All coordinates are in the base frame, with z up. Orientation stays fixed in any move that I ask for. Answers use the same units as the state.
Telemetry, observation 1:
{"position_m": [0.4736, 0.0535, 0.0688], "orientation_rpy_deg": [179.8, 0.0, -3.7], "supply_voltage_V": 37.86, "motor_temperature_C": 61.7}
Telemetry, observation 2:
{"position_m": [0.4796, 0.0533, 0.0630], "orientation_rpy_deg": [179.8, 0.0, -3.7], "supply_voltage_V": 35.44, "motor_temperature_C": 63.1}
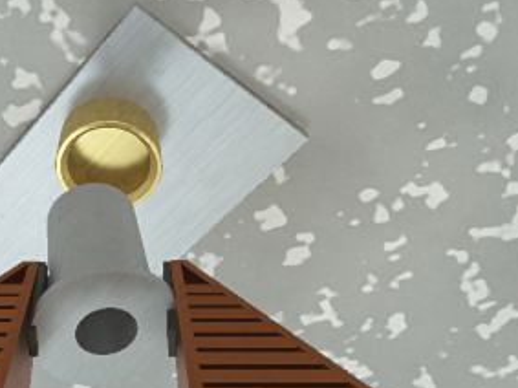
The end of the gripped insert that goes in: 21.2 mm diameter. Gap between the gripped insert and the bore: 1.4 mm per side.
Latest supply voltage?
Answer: 35.44 V
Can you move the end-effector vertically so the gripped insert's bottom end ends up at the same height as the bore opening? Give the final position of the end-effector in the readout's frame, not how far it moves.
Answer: [0.4796, 0.0533, 0.0362]
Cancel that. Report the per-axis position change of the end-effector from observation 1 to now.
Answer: [0.0060, -0.0002, -0.0058]
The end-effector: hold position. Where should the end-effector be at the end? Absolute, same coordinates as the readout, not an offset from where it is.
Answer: [0.4796, 0.0533, 0.0630]
